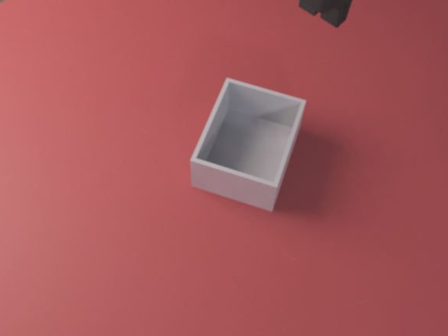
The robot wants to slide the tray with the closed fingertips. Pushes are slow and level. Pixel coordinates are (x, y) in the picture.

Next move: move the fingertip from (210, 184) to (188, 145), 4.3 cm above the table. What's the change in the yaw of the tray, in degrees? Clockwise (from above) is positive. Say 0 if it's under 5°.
22
